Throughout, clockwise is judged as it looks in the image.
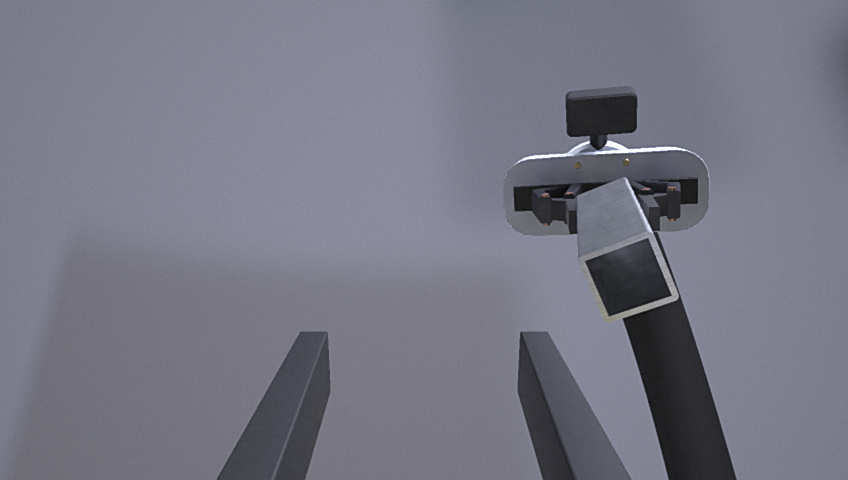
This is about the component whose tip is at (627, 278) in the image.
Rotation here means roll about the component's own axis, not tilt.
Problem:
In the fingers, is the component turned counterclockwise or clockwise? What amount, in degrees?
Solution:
Counterclockwise, 20.3 deg
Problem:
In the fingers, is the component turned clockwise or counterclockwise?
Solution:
Counterclockwise
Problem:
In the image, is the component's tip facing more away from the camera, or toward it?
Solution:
Toward
